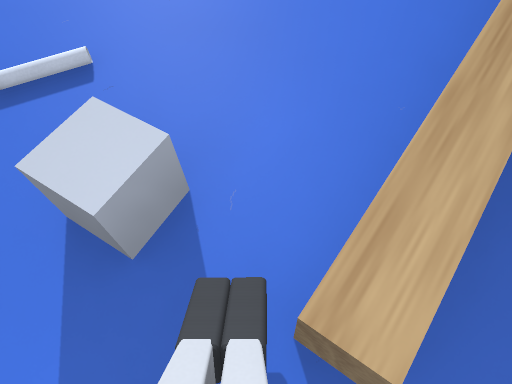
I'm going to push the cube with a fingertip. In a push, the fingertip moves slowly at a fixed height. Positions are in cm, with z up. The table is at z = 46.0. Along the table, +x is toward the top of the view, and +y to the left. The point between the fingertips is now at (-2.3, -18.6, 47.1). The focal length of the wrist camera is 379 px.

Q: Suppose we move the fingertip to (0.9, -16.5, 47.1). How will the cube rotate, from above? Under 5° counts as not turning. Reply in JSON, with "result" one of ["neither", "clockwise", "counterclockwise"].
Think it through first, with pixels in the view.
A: The push goes from (231, 293) to (161, 182).
In the view, it goes mostly up.
The center of mass is at (112, 179). Projected to the push's height, it's at (116, 184).
The push's line passes right of the center of mass.
Pushing up, right of the center of mass, turns it counterclockwise.
Answer: {"result": "counterclockwise"}

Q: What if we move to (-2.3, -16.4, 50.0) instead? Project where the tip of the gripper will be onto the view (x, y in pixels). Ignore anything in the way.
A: (88, 248)
